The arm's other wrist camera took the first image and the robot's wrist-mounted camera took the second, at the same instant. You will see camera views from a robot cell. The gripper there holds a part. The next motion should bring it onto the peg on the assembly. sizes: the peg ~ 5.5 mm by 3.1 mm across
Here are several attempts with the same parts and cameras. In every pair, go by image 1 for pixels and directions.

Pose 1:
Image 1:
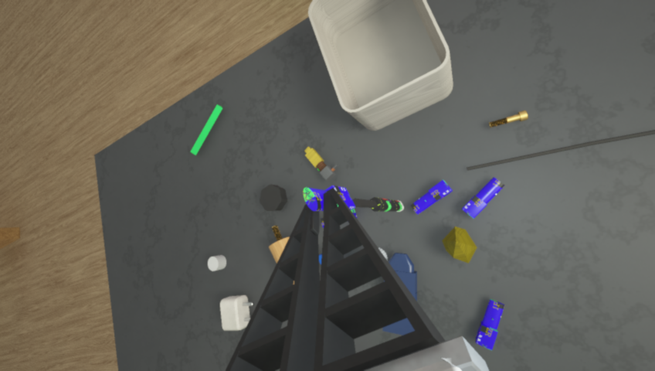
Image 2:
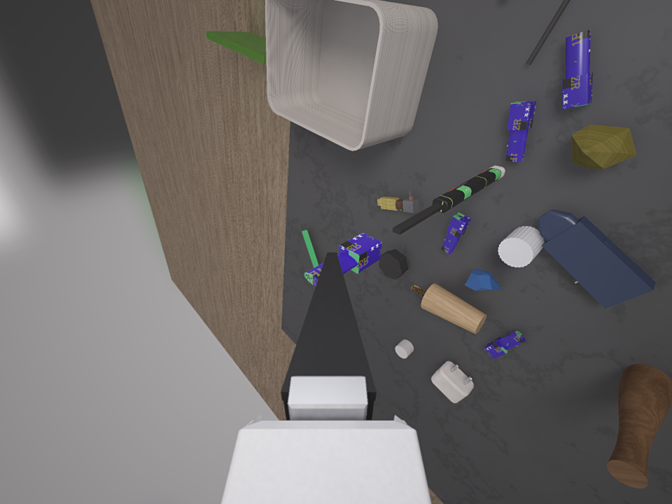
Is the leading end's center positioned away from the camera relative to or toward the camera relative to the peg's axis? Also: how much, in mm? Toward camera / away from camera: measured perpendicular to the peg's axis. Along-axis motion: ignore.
0.0 mm
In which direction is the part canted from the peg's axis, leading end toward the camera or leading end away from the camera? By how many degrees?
0.0°
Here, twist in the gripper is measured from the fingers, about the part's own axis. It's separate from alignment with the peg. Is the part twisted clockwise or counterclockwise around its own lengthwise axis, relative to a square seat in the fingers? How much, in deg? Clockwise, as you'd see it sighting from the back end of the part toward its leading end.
0.0°
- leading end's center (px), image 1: (342, 201)

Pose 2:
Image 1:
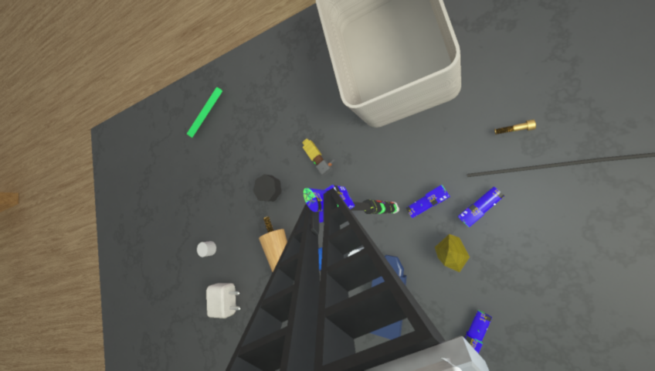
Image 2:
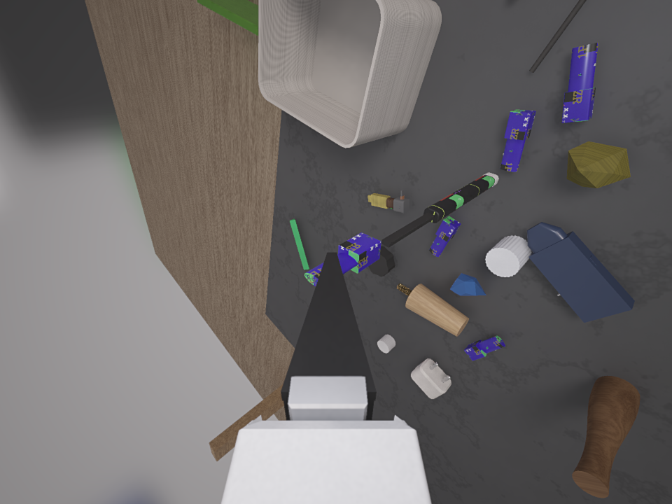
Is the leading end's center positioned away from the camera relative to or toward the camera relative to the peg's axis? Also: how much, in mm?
toward, 1.7 mm
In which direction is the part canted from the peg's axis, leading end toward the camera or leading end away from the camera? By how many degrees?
away, 0.9°
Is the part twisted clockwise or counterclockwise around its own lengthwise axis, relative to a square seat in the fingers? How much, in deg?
0.0°
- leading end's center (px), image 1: (342, 200)

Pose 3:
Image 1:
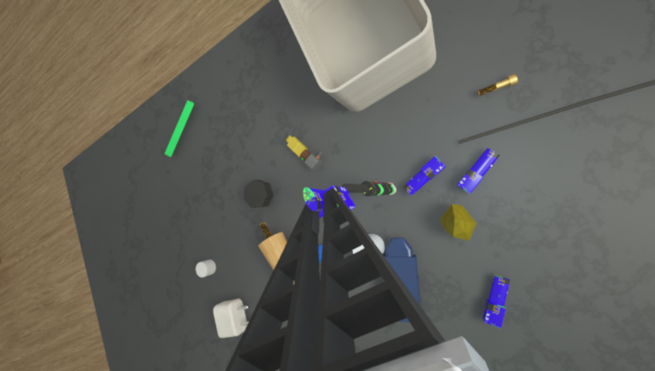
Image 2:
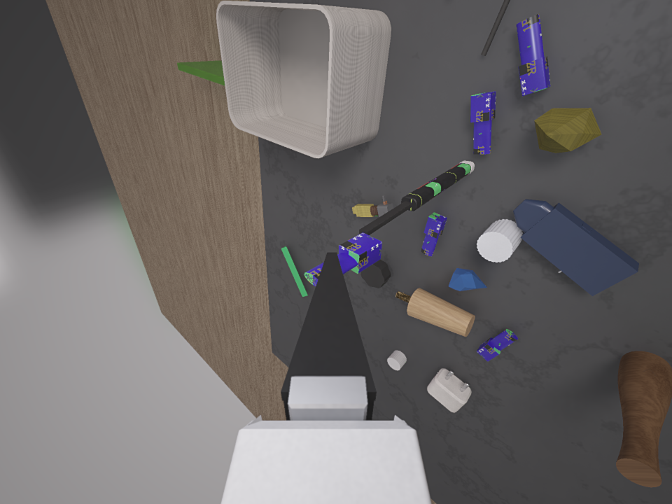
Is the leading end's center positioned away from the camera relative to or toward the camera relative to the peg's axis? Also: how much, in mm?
away, 1.8 mm
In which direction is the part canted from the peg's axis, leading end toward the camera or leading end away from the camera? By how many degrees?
toward, 1.8°
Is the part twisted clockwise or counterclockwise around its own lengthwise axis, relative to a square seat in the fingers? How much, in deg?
0.0°
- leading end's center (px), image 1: (342, 201)

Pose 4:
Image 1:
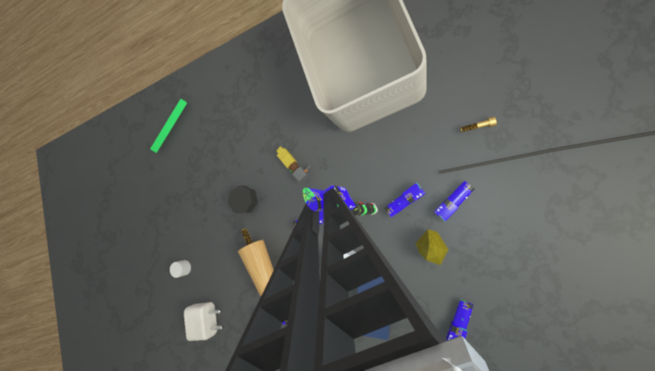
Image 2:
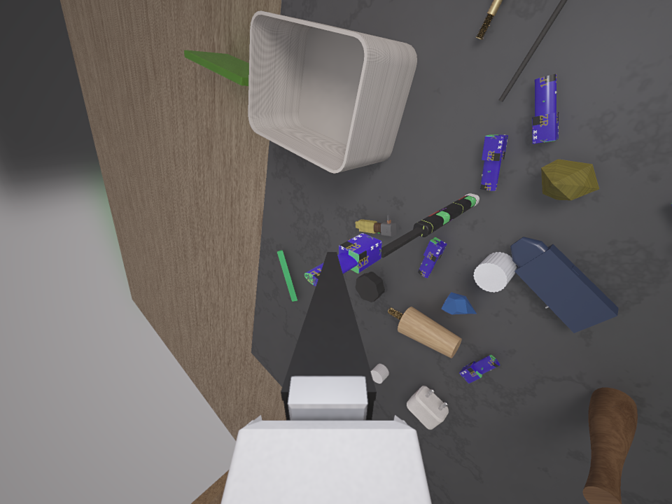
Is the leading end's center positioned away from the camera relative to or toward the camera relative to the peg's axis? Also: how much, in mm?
toward, 8.4 mm
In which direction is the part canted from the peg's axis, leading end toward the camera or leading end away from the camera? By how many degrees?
toward, 6.4°
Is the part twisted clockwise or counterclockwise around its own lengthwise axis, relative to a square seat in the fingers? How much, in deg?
counterclockwise, 2.7°
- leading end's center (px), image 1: (342, 201)

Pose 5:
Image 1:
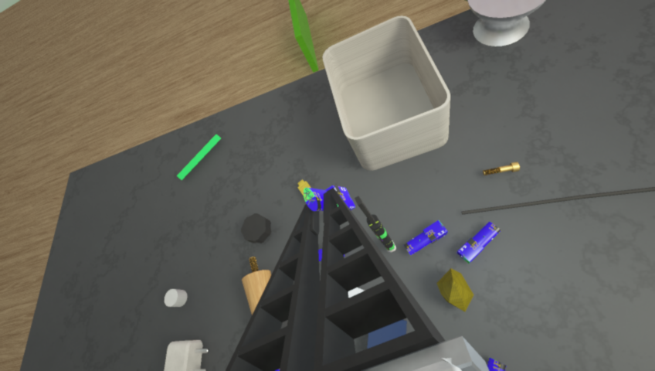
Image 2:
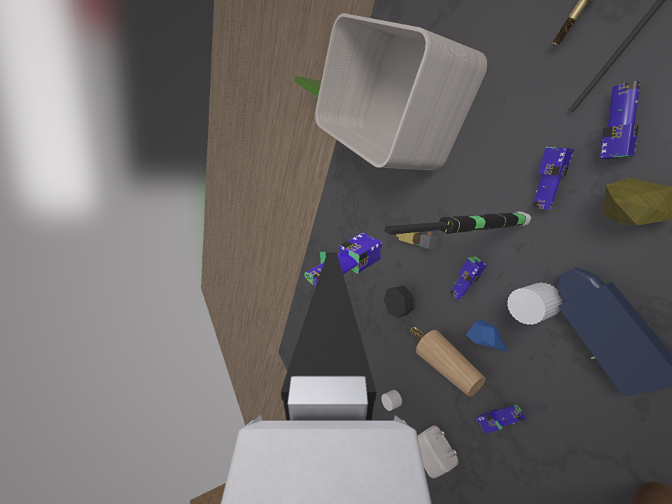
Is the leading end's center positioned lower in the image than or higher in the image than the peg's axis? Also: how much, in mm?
lower, 3.3 mm
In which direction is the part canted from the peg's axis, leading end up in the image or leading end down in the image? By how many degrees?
up, 16.7°
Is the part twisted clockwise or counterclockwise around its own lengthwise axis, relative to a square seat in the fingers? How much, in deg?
0.0°
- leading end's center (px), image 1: (342, 201)

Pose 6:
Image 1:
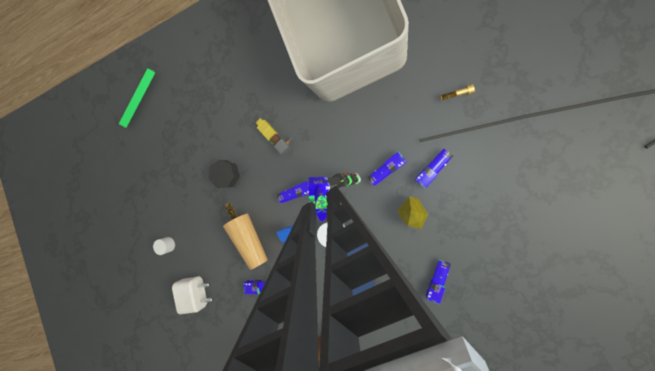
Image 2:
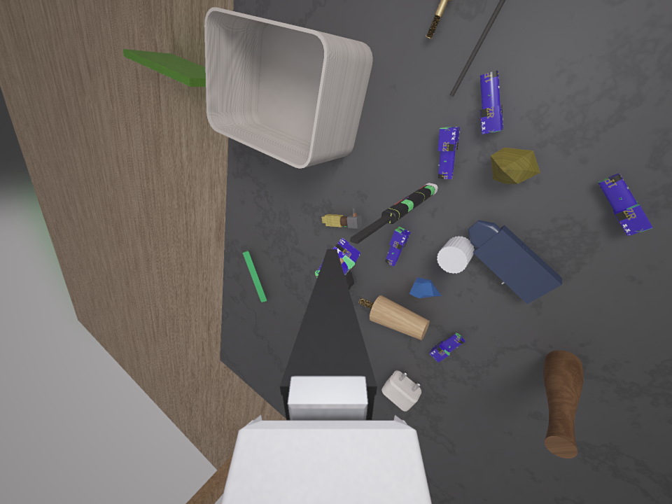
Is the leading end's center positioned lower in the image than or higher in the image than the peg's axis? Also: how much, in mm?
lower, 2.8 mm
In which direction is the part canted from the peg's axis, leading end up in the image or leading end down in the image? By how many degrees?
up, 10.9°
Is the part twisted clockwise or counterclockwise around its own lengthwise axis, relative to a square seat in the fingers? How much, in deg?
clockwise, 33.9°
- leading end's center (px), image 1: (317, 187)
